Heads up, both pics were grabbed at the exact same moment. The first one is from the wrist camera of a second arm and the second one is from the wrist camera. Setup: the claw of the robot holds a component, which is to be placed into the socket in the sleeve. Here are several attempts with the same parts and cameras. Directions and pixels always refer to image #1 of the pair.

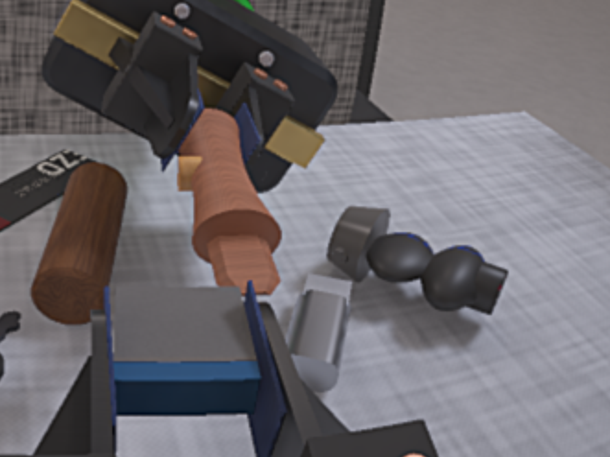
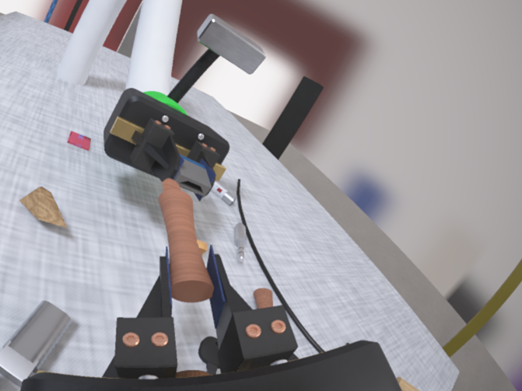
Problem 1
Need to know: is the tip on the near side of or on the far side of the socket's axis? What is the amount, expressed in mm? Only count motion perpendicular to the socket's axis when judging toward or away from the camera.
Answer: 4 mm to the far side

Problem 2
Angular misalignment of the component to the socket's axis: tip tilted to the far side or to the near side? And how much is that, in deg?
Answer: 1° to the far side

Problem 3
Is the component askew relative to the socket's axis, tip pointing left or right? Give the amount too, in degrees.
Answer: 1° right

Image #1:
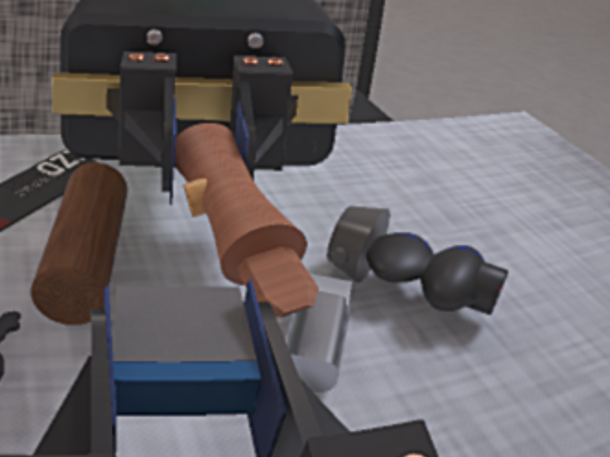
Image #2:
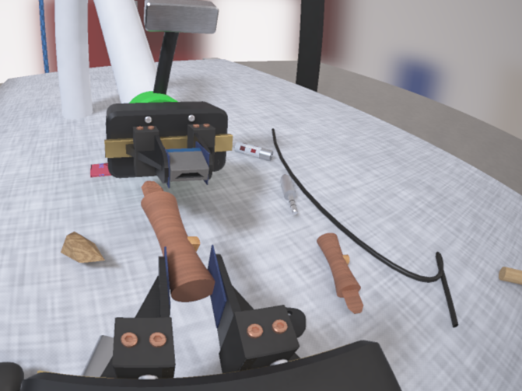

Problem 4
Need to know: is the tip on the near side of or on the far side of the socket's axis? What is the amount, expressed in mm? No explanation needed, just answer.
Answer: 9 mm to the far side

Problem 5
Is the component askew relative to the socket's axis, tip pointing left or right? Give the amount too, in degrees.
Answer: 8° right

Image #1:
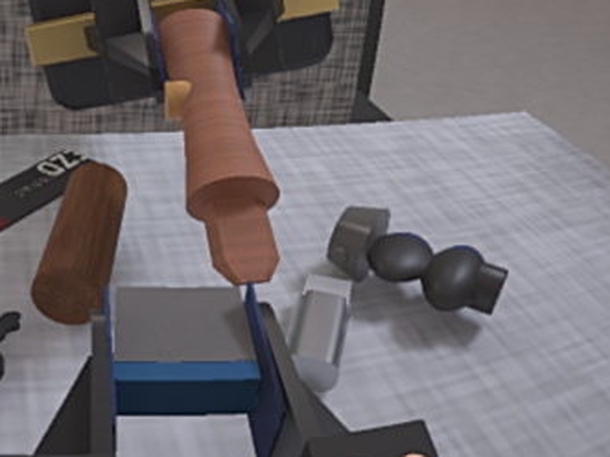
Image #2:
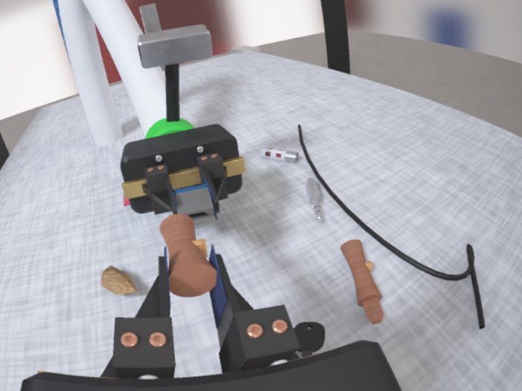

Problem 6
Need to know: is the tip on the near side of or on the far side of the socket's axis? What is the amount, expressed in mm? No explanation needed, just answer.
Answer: 1 mm to the near side

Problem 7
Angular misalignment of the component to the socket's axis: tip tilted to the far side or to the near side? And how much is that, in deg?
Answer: 22° to the far side

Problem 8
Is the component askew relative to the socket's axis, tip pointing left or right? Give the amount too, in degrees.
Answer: 0°

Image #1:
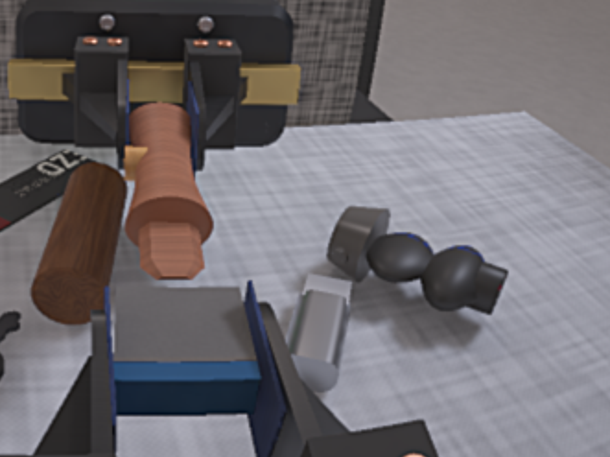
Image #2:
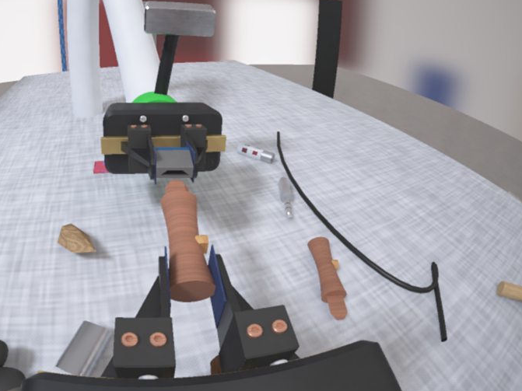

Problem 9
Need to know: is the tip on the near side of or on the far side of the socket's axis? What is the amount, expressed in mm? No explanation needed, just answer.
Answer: 0 mm

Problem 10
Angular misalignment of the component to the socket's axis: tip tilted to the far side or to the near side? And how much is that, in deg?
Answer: 0°

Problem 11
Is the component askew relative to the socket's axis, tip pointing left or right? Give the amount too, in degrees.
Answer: 0°

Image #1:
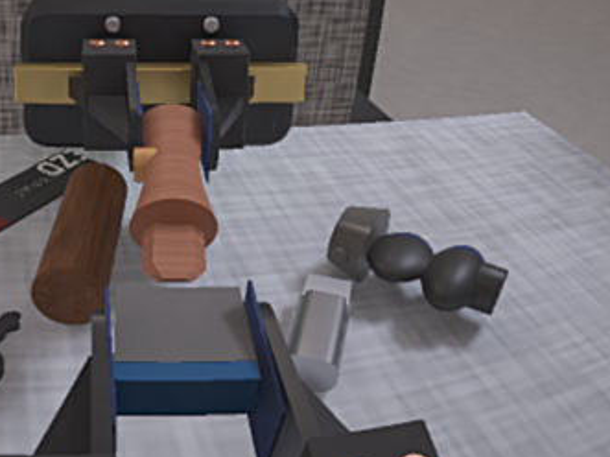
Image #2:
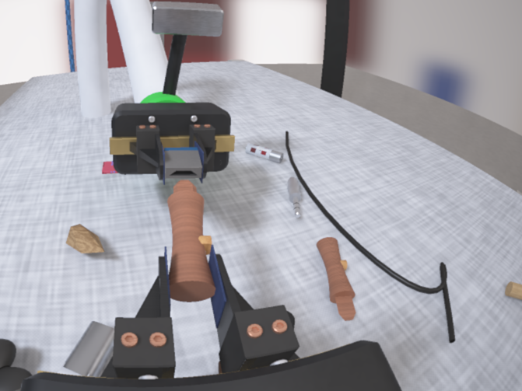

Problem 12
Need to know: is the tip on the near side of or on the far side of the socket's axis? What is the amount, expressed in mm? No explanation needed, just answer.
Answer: 0 mm

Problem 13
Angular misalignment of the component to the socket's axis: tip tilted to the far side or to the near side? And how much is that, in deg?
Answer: 0°

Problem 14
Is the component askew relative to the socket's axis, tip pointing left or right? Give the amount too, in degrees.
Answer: 3° left
